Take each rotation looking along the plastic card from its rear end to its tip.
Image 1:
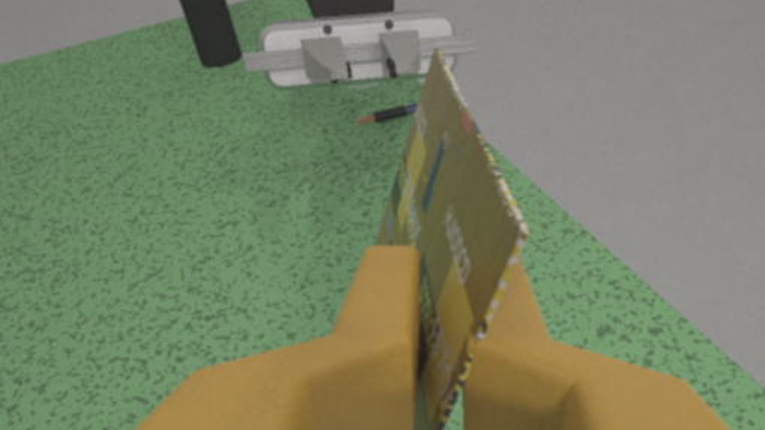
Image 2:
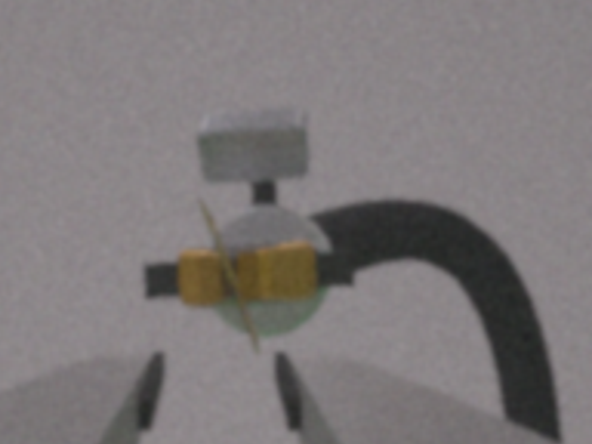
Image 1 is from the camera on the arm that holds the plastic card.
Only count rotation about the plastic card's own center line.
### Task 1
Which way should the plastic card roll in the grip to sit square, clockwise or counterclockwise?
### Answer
Counterclockwise
